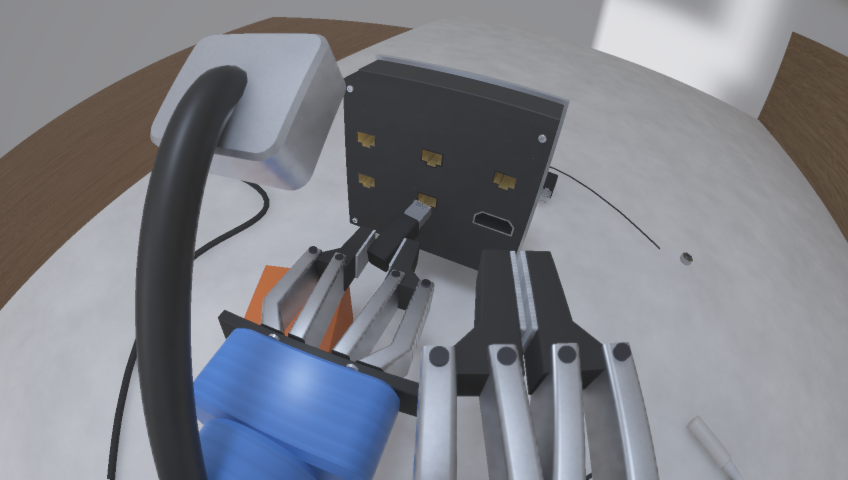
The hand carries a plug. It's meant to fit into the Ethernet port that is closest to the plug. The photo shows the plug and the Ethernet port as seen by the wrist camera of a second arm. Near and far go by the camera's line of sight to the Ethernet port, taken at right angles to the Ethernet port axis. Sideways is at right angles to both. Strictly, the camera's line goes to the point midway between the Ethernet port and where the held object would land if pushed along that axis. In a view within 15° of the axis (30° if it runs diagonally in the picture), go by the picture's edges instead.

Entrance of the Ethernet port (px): (427, 200)
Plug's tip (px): (423, 206)
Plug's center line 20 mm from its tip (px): (405, 228)
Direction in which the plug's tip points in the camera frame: [0.55, -0.68, 0.49]
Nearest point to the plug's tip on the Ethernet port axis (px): (422, 207)
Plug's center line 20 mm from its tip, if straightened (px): (409, 226)
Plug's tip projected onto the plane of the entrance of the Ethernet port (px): (428, 199)
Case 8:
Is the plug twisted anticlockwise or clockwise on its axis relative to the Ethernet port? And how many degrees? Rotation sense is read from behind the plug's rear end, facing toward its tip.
0°
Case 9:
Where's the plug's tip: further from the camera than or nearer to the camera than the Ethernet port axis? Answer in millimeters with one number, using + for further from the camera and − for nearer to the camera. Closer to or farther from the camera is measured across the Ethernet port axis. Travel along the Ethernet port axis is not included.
-1.1
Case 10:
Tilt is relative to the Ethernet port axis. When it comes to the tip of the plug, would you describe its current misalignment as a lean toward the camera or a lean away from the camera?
Toward
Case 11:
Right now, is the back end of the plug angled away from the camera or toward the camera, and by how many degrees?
Away from the camera, 14 degrees
